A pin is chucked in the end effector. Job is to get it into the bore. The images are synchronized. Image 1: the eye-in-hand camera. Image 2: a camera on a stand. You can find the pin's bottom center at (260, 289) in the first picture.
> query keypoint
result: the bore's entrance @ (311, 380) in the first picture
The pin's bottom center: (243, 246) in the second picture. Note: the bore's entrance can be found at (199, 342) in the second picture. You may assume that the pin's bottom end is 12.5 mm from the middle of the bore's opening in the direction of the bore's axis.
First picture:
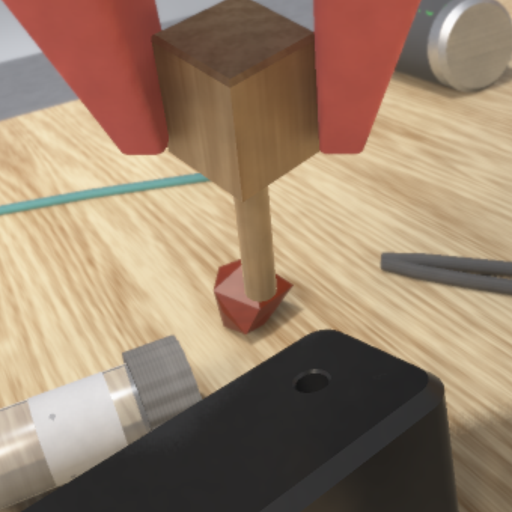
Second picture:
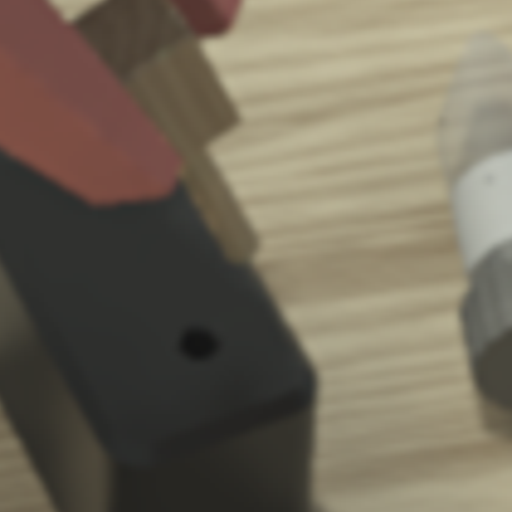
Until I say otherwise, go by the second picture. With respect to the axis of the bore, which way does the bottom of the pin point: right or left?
right
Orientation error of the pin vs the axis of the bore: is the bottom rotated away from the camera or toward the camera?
away
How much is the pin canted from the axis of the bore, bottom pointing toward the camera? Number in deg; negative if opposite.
-2
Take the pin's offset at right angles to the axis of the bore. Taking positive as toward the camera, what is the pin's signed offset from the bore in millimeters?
-3.4 mm
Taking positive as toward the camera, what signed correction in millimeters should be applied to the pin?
+3.4 mm
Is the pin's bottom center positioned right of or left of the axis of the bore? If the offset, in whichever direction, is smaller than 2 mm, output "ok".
right
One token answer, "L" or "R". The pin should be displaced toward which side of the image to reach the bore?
L
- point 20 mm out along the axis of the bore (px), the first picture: (284, 244)
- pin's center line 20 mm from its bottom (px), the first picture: (248, 169)
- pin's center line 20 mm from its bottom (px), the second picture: (178, 135)
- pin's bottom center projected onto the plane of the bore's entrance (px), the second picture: (241, 318)
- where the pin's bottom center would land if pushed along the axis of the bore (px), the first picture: (278, 370)
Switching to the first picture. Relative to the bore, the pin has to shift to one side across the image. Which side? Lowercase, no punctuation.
right
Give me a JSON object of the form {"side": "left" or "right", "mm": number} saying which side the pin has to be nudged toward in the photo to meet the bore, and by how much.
{"side": "right", "mm": 3.9}
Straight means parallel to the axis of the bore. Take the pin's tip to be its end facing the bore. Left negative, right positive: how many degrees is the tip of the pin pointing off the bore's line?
-5°
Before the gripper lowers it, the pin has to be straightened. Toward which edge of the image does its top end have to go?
Left
